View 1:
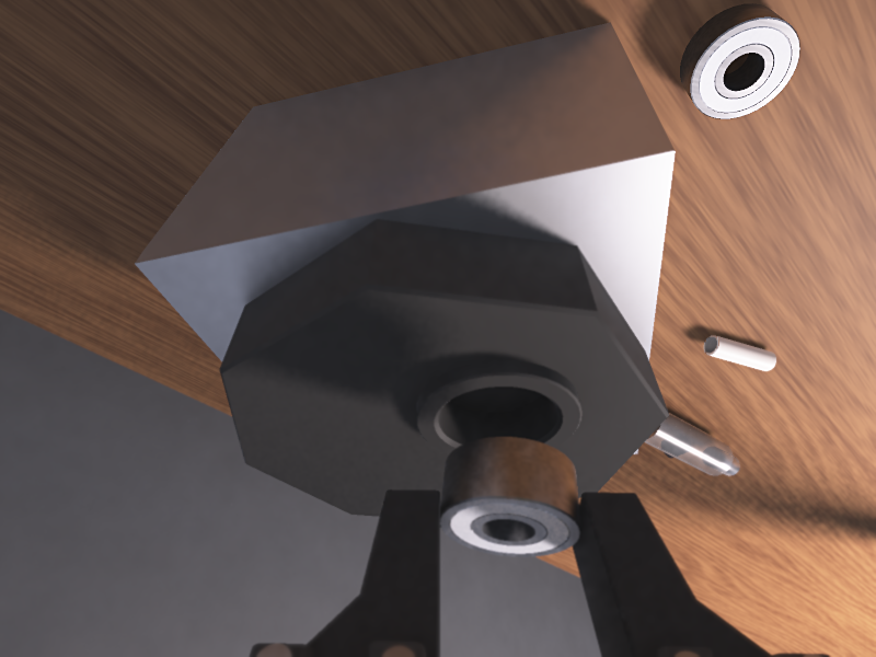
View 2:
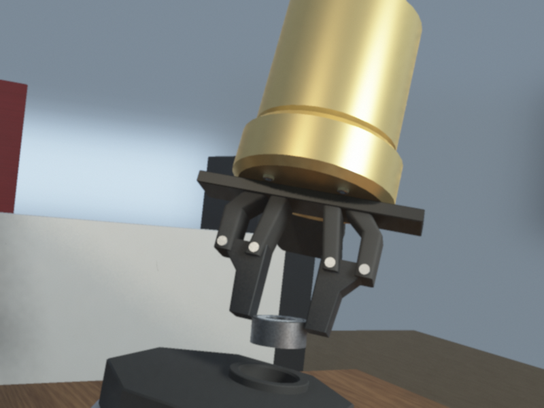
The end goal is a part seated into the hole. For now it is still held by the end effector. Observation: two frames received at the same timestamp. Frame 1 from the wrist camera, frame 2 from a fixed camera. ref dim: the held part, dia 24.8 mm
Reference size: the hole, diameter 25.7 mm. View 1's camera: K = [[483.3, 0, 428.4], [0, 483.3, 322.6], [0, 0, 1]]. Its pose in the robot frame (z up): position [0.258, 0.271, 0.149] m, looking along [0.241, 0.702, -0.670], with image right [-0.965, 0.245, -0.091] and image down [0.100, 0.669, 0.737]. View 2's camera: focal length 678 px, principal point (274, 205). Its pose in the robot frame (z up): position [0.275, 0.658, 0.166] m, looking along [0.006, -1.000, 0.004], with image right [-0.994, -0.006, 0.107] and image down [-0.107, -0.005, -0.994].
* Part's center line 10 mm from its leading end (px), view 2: (279, 321)
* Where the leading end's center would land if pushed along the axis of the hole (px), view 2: (272, 372)
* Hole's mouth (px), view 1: (497, 424)
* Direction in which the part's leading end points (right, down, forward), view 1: [0.13, -0.70, 0.70]
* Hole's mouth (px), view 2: (269, 373)
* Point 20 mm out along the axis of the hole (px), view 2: (277, 328)
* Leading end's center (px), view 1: (508, 472)
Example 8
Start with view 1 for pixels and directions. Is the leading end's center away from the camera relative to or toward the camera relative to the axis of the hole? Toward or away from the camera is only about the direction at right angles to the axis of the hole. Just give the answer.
Toward
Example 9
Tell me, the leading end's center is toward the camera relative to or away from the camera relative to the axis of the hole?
Toward
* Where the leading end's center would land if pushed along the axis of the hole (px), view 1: (503, 415)
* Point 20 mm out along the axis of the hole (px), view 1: (506, 517)
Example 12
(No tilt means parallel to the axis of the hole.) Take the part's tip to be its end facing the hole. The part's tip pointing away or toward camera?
away
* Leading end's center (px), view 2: (278, 343)
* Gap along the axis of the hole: 12.7 mm
